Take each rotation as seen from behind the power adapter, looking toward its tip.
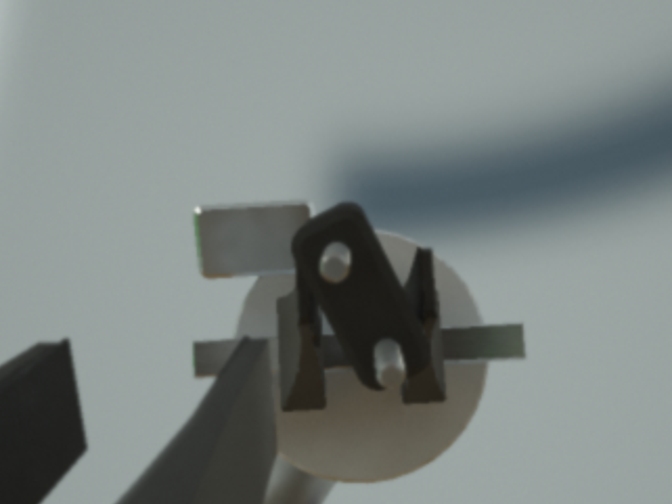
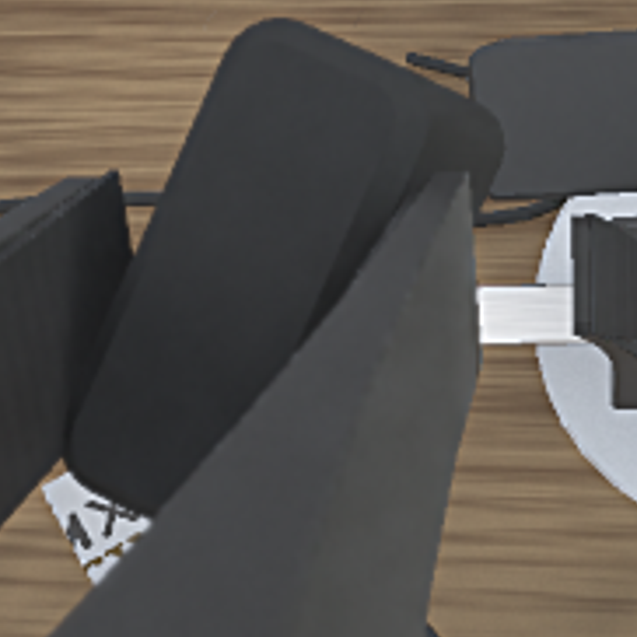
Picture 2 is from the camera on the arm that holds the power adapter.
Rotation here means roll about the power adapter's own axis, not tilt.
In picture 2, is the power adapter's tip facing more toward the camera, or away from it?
Away
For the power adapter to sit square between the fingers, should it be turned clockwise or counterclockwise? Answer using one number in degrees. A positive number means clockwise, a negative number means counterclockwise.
-24
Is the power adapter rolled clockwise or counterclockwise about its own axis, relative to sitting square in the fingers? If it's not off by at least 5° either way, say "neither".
Clockwise
